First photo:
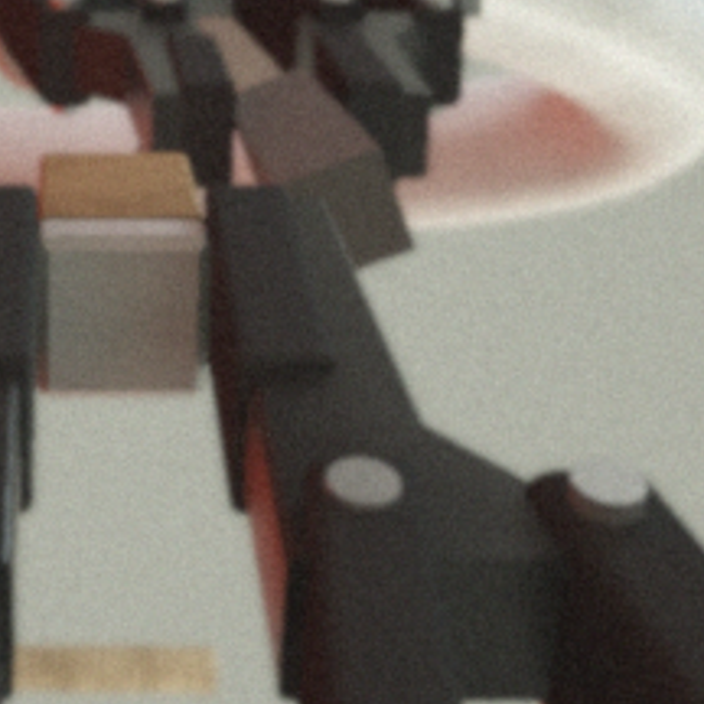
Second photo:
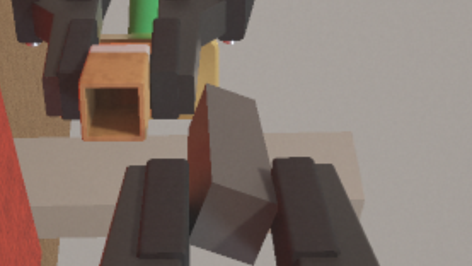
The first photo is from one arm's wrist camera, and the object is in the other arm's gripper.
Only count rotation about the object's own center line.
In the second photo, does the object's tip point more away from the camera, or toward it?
Away
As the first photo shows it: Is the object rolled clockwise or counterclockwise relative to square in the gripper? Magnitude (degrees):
Counterclockwise, 20.9°
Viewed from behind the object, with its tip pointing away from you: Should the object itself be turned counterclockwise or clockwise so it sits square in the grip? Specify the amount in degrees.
Counterclockwise, 20.9°
